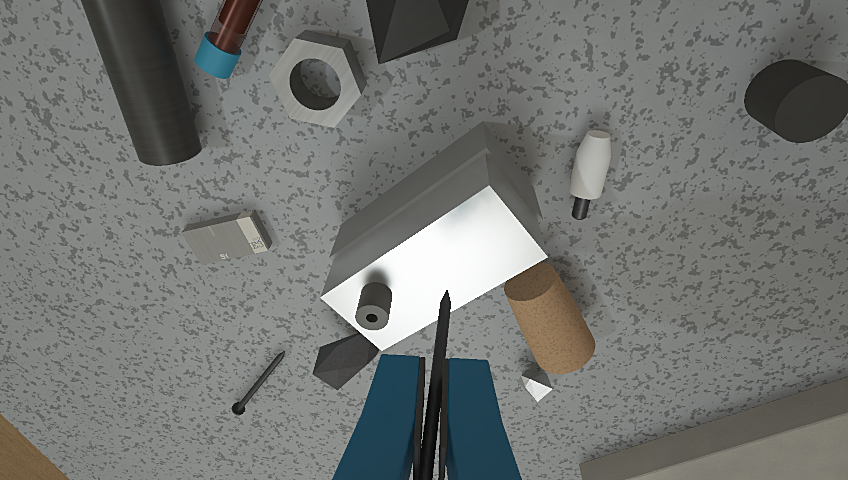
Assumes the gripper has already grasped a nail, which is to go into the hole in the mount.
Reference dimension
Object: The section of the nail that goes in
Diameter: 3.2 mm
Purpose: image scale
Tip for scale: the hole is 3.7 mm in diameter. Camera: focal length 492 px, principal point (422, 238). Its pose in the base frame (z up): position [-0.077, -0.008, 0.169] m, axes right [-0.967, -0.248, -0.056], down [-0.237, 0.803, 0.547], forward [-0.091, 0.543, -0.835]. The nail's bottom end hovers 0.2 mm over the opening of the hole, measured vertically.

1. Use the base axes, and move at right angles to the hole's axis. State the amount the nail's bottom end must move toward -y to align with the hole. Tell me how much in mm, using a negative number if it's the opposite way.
-17.6
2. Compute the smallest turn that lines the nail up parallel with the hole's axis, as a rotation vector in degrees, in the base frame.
[10, -2, 0]
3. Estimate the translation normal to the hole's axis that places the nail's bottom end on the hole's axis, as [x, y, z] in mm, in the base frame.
[19.0, 17.6, 0.0]
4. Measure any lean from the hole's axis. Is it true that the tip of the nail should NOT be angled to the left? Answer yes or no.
no
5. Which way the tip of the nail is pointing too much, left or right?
It points too much to the right.
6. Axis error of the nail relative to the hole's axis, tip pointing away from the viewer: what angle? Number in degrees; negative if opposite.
-10
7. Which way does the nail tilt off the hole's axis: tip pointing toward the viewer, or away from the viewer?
Toward
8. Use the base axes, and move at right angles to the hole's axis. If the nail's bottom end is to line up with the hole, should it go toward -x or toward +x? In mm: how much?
+x, 19.0 mm
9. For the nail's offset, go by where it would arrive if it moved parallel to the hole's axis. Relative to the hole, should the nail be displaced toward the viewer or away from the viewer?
Away from the viewer
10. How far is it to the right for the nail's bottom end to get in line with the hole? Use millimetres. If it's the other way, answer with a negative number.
-21.3
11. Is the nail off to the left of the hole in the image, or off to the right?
It's off to the right.
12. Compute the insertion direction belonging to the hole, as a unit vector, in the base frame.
[0.00, 0.00, -1.00]
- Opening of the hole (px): (371, 318)
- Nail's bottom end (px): (447, 290)
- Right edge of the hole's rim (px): (377, 318)
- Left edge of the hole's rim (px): (365, 317)
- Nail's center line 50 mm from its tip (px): (426, 462)
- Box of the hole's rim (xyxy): [365, 313, 377, 322]
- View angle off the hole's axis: 43°
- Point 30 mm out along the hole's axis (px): (355, 398)
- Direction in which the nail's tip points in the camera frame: [0.13, -0.67, 0.73]
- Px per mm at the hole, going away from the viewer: 2.4
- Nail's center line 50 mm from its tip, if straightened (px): (443, 443)
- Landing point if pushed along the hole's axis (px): (447, 289)
